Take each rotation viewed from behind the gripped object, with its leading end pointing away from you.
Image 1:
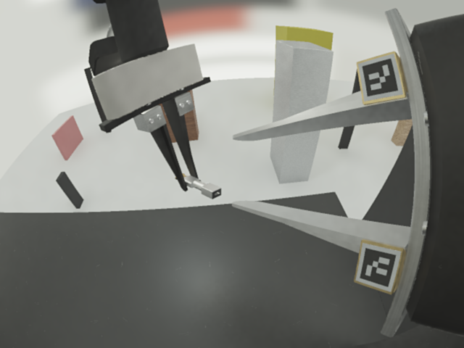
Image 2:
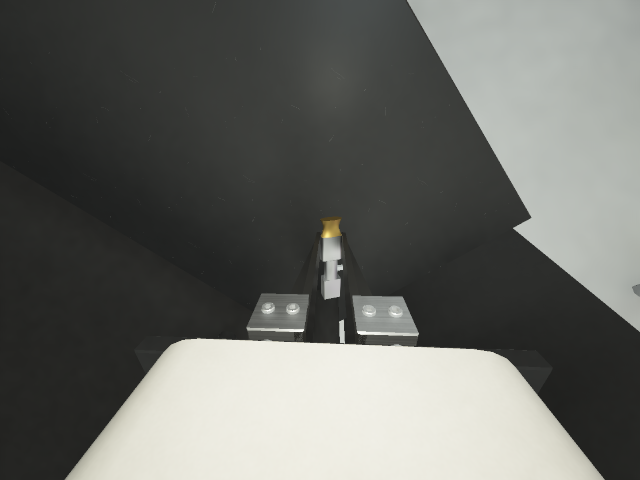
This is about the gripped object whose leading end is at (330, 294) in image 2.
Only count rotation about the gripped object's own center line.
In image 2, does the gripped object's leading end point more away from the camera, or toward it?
Away
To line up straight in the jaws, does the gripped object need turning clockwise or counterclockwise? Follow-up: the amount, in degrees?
Clockwise, 18.4°
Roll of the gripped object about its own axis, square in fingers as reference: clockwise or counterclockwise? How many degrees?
Counterclockwise, 18.4°
